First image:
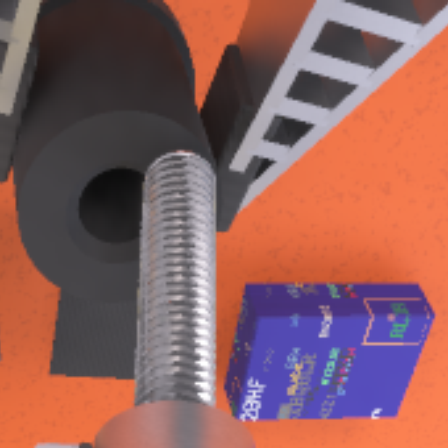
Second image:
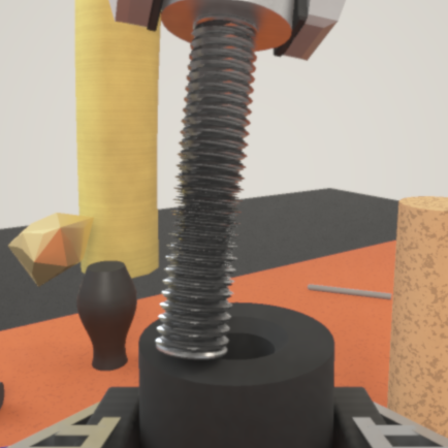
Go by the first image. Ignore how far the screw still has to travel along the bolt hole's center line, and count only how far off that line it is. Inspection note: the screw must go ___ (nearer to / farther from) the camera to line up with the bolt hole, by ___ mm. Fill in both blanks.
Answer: Farther from, 3.1 mm
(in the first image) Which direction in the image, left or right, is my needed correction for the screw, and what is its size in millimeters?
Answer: Left, 9.1 mm
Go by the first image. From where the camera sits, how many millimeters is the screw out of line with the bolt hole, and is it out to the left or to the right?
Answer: 9.1 mm, to the right
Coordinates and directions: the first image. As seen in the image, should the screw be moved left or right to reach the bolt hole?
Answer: Left
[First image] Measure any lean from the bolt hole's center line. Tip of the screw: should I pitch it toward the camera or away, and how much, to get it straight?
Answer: Away, 7°
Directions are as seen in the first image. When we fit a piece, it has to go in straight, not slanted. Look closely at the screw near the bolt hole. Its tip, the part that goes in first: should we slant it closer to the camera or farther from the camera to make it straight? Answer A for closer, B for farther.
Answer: B
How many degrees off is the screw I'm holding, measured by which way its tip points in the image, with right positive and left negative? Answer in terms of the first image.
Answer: 11°
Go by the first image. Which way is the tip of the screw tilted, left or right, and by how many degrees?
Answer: Right, 11 degrees
